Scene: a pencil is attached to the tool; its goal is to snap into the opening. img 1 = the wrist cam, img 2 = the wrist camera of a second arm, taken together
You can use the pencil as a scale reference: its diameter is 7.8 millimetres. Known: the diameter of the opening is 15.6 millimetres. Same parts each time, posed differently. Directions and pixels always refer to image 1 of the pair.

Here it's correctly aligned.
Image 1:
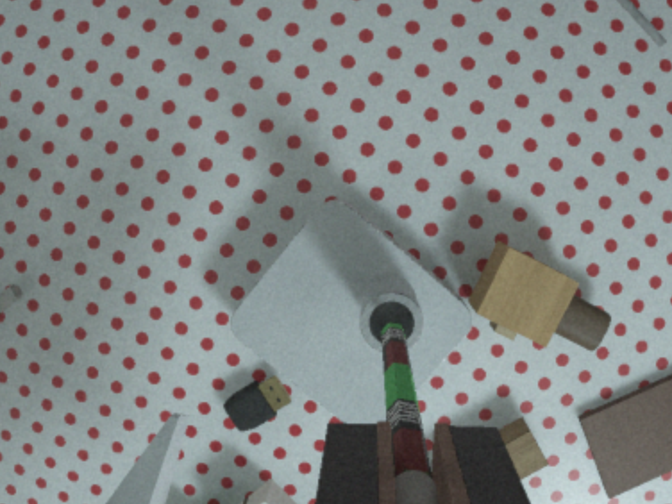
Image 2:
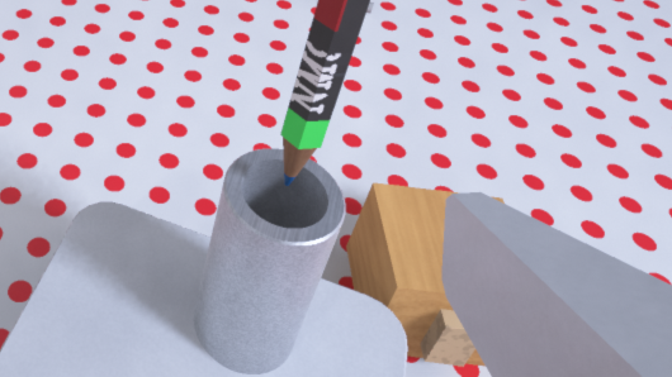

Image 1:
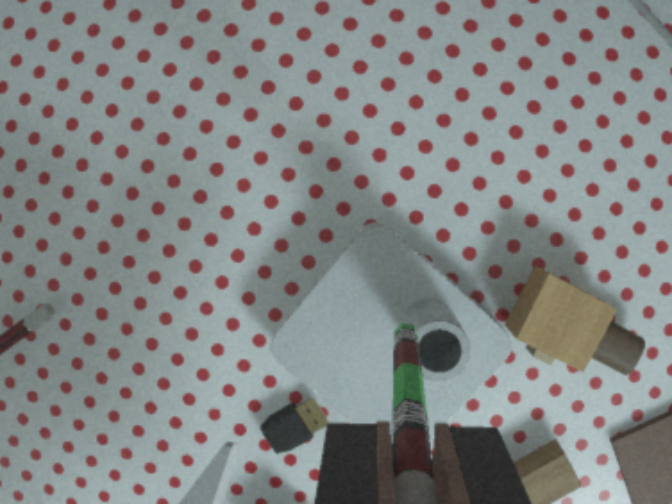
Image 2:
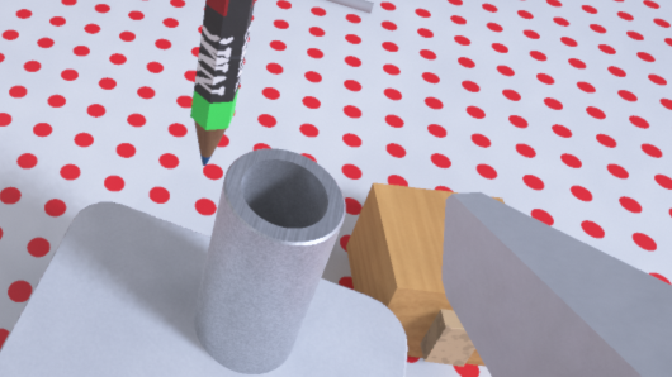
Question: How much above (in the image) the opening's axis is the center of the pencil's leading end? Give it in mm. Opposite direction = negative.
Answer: 9

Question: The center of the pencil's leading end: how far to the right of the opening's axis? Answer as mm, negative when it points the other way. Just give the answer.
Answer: -12

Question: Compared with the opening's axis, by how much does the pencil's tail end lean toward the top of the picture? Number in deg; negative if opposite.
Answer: -0.5
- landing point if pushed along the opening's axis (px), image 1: (405, 324)

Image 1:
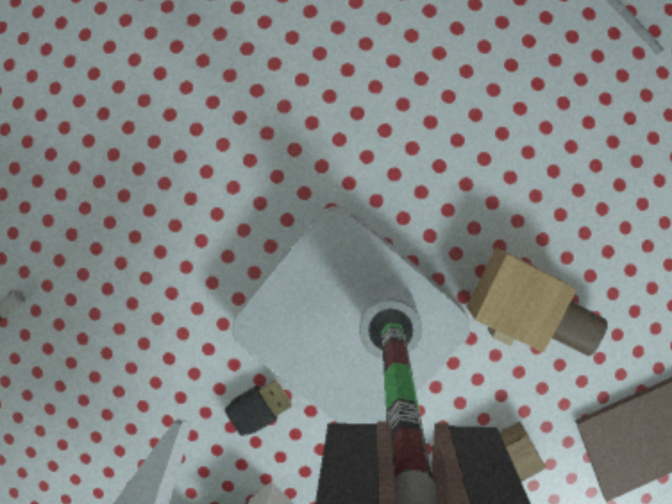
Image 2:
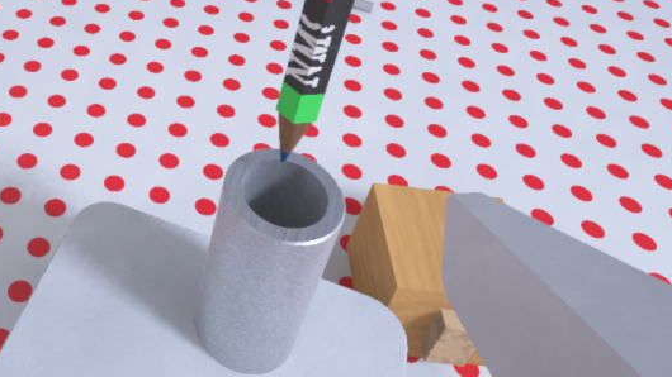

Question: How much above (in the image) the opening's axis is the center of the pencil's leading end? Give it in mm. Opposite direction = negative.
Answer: 3

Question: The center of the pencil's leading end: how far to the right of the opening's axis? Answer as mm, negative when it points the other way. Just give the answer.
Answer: 0

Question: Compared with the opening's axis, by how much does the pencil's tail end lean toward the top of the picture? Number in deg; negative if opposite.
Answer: 0.0
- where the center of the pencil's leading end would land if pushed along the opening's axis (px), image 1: (391, 321)
